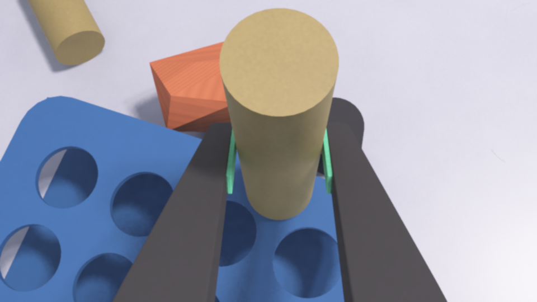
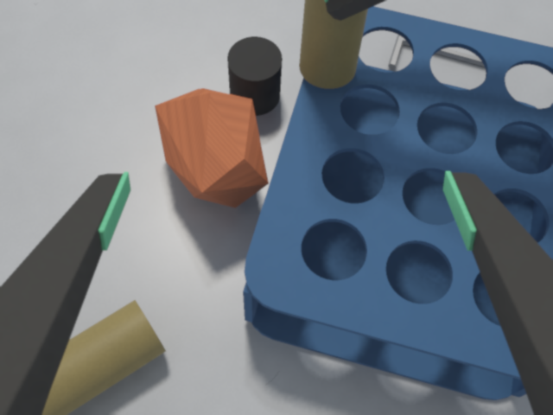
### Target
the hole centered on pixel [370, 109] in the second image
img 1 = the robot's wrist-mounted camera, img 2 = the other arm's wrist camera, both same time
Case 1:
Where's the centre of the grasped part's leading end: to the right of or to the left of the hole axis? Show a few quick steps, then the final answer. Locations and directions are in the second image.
Tip at (327, 66), hole at (370, 109)
Gap along the axis ≈ 2.0 mm
Pushed straight in, it lands at (327, 70)
Its miss has a component of 50.1 px left
Scale that way ≈ 2.7 px/mm
Offset = 50.1 / 2.7 = 18.6 mm
So: Left
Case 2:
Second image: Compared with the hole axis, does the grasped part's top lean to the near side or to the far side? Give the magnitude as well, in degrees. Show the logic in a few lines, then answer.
Tip at (327, 66)
20 mm back along its center line: (333, 27)
If it were straight, that would be at (333, 31)
The difference has a component of 3.8 px to the far side
At about 2.27 px/mm, that's 3.8 / 2.27 = 1.7 mm
Its top leans asin(1.7 / 20) = 5° that way, so its tip points to the near side
So: 5 deg to the far side
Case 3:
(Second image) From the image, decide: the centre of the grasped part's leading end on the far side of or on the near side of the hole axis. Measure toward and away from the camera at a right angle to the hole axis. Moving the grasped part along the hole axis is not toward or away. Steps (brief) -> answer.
The second image: tip at (327, 66), hole at (370, 109)
The first image: tip at (279, 187), hole at (222, 232)
Let g be the gap along the axis, d the offset away from the second image's camera, and s the offset to the right in the second image
s ≈ -18.5 mm
In the second image it looks 11.2 mm out along the axis: 0.57 g + 0.82 d + 0.05 s = 11.2
In the first image it looks -1.7 mm out along the axis: 0.26 g - 0.84 d - 0.49 s = -1.7
Solving: g = 2.0 mm, d = 13.4 mm
So: Far side
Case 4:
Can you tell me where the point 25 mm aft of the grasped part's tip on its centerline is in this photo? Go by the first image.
(279, 164)
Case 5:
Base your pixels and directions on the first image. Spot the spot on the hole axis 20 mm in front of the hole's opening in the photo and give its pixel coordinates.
(210, 218)
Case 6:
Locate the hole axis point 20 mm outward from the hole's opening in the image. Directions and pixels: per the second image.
(379, 75)
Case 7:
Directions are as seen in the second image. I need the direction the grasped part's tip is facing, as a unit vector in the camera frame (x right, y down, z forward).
[-0.03, 0.51, 0.86]
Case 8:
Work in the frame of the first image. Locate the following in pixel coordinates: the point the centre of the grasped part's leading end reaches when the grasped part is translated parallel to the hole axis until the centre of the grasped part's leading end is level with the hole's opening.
(279, 188)
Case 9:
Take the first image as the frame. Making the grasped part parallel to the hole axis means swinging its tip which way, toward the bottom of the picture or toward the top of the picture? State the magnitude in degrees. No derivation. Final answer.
1 deg down
